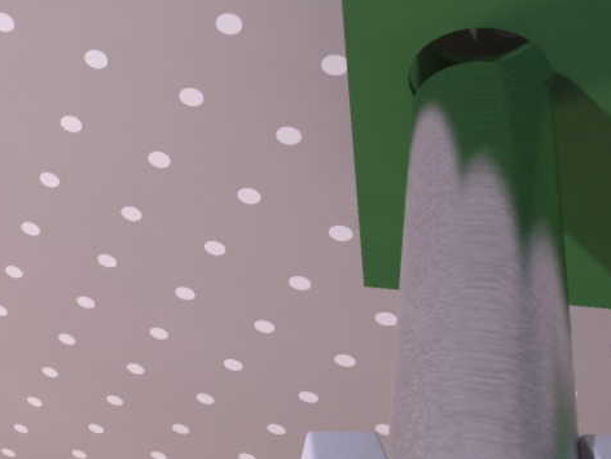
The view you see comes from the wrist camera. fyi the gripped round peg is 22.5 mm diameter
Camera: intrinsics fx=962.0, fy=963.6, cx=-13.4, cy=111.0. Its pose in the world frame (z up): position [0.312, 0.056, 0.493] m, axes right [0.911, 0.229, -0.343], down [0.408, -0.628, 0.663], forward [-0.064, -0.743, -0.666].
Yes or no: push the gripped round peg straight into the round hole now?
Yes. It's lined up and straight, so push it straight in.

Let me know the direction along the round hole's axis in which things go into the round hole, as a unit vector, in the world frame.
[0.00, 0.00, -1.00]

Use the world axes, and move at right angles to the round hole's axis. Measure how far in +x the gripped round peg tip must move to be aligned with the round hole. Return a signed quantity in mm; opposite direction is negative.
-0.5

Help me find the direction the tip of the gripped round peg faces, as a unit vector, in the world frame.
[0.00, 0.00, -1.00]

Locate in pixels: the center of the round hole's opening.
(478, 79)

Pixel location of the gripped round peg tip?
(480, 110)

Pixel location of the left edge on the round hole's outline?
(408, 79)

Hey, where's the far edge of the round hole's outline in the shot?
(478, 126)

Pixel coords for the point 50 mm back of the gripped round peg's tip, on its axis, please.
(481, 342)

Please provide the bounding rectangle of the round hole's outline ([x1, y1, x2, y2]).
[408, 28, 552, 126]

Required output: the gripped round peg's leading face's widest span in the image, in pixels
141 px

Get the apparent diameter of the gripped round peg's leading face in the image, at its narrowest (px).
94 px

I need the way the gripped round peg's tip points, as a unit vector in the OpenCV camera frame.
[0.34, -0.66, 0.66]

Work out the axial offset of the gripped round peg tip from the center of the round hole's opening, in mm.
8.4 mm

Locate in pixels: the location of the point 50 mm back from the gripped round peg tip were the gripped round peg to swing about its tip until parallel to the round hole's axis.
(480, 341)

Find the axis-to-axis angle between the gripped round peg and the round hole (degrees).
0.2°
